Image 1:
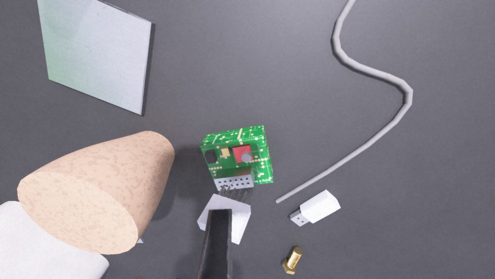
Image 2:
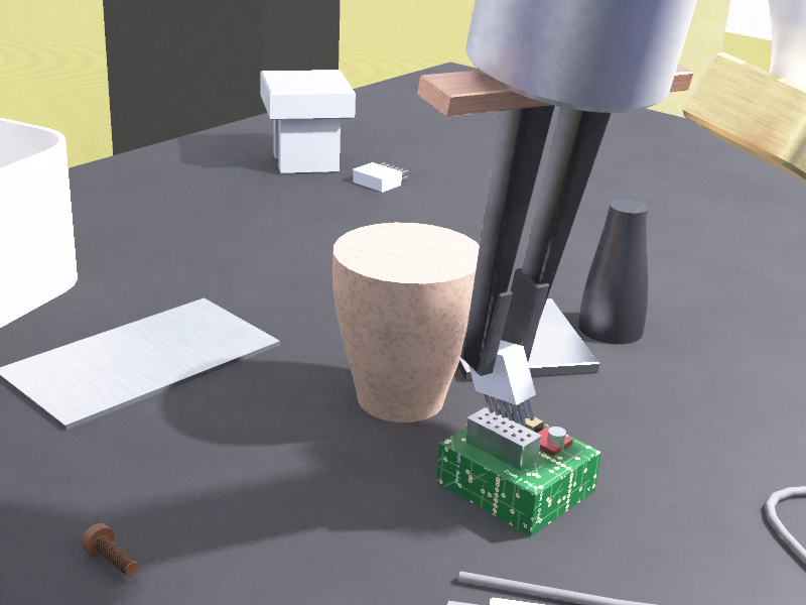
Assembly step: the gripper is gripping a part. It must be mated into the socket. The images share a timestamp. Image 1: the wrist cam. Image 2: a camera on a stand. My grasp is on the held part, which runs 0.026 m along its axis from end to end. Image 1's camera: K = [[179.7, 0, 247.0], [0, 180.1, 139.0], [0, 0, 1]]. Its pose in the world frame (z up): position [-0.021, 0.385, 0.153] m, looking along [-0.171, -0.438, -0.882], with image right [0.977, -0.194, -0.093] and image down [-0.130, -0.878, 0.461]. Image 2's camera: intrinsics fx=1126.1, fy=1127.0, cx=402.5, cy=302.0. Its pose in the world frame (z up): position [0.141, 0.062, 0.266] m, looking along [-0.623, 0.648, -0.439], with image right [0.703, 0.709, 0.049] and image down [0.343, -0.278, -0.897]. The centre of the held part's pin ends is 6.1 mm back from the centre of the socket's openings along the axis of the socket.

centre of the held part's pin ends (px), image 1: (238, 190)
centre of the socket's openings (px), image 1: (233, 183)
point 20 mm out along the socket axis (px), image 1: (227, 208)
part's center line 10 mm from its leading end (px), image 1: (231, 205)
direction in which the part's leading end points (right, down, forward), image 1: [0.36, -0.60, 0.72]
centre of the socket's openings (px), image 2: (504, 426)
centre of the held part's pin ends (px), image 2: (511, 416)
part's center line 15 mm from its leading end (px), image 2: (500, 374)
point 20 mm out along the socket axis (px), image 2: (509, 373)
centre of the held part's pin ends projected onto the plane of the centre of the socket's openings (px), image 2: (509, 432)
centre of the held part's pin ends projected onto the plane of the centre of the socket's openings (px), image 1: (239, 184)
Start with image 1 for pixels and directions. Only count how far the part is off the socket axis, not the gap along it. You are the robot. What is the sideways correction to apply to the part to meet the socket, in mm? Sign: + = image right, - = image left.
-4 mm
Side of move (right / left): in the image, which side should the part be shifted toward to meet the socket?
Left
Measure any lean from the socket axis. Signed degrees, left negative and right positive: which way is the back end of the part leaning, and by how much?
-13°
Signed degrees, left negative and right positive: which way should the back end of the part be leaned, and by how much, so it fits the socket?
+13°
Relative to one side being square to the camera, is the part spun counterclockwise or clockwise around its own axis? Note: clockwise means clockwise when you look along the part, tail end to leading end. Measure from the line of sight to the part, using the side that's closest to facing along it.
counterclockwise
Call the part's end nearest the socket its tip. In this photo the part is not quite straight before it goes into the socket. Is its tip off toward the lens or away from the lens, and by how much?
Toward the lens, 15°
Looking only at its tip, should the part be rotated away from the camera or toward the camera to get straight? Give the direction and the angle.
Away from the camera, 15°
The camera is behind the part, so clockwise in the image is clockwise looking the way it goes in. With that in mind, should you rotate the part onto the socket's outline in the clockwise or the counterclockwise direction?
Rotate it in the counterclockwise direction.
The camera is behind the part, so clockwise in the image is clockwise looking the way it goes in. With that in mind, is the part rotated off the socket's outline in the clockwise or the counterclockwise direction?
It's rotated off in the clockwise direction.
